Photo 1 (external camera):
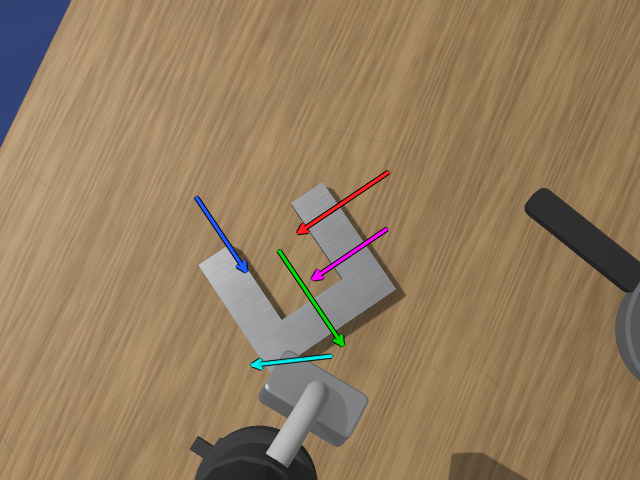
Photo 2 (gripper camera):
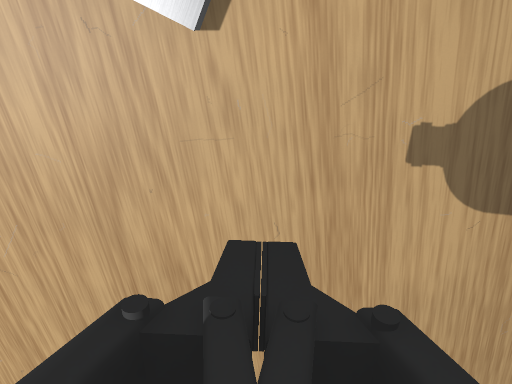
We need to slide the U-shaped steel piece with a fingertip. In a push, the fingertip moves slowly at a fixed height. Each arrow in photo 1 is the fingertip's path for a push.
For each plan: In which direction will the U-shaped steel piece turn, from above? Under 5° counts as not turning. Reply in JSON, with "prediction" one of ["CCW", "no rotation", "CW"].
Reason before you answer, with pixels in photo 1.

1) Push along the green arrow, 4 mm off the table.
Center of mass: (302, 286)
Path: (279, 251) to (342, 344)
The line of the push goes through the center of mass.
That leaves almost no lever to turn it.
Answer: {"prediction": "no rotation"}
